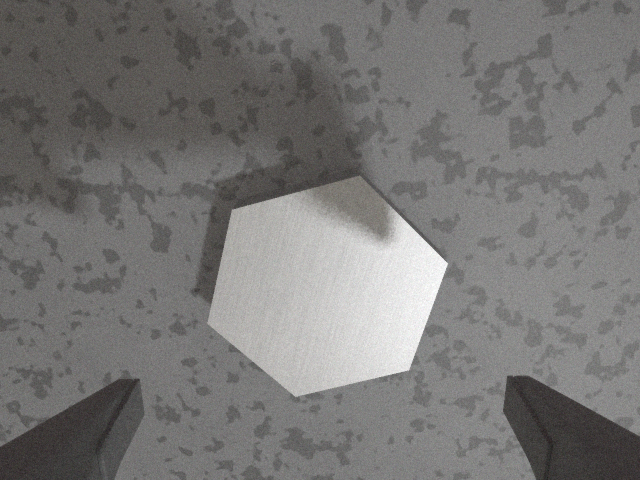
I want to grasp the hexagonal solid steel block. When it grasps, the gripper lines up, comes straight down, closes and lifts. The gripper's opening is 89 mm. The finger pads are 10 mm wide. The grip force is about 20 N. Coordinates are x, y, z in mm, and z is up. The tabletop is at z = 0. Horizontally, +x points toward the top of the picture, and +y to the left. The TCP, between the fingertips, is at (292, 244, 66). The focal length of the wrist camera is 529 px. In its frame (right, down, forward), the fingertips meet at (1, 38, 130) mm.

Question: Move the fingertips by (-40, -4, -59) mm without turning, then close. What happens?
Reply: A finger catches its edge, and pushes it aside.

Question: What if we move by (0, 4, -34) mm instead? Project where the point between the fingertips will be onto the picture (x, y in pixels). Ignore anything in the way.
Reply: (310, 327)
